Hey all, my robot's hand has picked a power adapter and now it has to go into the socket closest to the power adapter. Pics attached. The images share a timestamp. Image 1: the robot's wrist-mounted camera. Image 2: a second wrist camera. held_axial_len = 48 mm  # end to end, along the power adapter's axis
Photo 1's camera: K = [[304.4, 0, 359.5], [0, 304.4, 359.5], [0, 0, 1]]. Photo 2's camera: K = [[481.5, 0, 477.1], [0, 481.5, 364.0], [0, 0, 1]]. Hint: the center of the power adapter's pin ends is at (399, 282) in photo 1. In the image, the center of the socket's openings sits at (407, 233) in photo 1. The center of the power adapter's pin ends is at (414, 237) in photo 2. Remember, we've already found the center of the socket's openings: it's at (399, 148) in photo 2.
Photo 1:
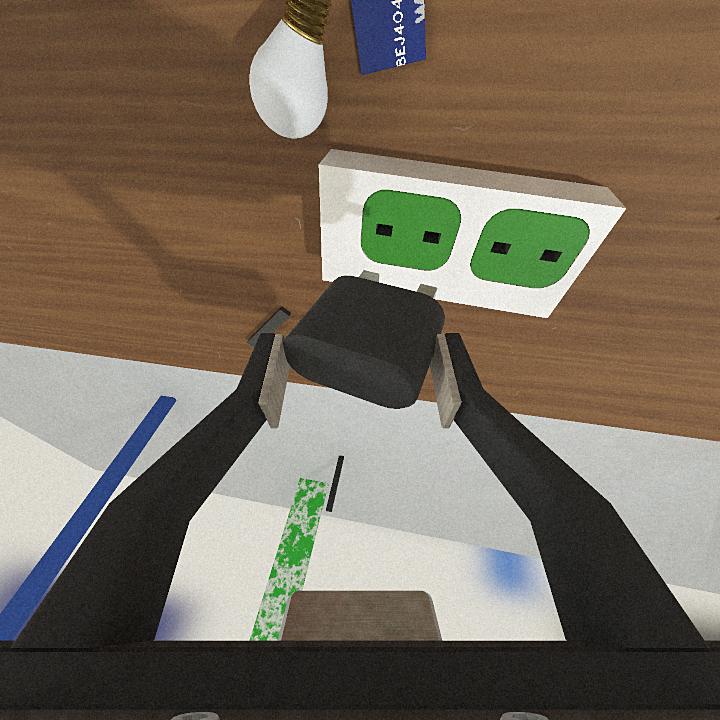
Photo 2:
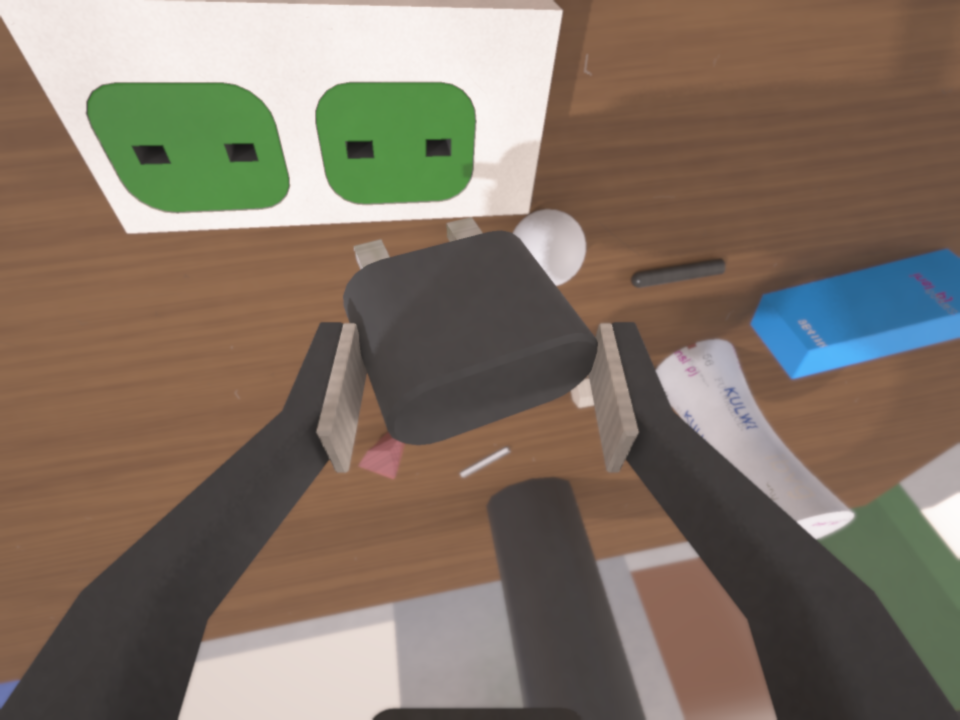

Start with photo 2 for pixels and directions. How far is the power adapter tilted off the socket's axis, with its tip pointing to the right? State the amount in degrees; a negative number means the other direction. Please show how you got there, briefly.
Tip at (414, 237)
30 mm back along its center line: (462, 324)
If it were straight, that would be at (430, 329)
The difference has a component of 32.8 px to the right
At about 5.11 px/mm, that's 32.8 / 5.11 = 6.4 mm
Its back end leans asin(6.4 / 30) = 12° that way, so its tip points to the left
Final answer: -12

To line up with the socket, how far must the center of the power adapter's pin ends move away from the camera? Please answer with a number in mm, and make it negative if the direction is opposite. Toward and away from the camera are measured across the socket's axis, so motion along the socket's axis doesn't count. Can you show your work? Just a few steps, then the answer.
Photo 2: tip at (414, 237), socket at (399, 148)
Photo 1: tip at (399, 282), socket at (407, 233)
Let g be the gap along the axis, d the offset away from photo 2's camera, and s the offset to the right in photo 2
s ≈ -0.1 mm
In photo 2 it looks 18.9 mm out along the axis: 0.45 g + 0.89 d = 18.9
In photo 1 it looks 16.8 mm out along the axis: 0.45 g - 0.89 d + 0.08 s = 16.8
Solving: g = 39.7 mm, d = 1.2 mm
Final answer: -1.2

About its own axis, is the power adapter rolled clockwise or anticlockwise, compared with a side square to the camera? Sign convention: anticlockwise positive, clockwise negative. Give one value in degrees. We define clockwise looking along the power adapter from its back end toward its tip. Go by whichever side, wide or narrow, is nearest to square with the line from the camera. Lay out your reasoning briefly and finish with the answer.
Across its tip, its midline runs from (354, 252) to (470, 223)
Square to the camera, that would run from (361, 266) to (467, 207)
So it's rolled about 18° clockwise
Final answer: -18

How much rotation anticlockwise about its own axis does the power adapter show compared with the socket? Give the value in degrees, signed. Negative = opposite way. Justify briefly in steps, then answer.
Across its tip, its midline runs from (354, 252) to (470, 223)
Matched to the socket, that would run from (354, 248) to (470, 226)
So it's rolled about 4° anticlockwise
Final answer: 4

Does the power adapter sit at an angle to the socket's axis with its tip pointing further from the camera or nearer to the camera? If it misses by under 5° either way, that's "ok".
ok

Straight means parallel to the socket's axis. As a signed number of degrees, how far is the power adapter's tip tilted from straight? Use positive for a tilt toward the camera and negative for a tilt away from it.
+2°
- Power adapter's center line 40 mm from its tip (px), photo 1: (356, 355)
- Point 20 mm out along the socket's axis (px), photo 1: (403, 256)
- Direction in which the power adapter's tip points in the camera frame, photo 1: [0.39, -0.69, 0.61]
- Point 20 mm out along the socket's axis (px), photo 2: (406, 186)
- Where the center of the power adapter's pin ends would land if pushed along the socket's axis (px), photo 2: (400, 152)
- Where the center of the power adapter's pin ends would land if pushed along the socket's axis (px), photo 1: (408, 231)
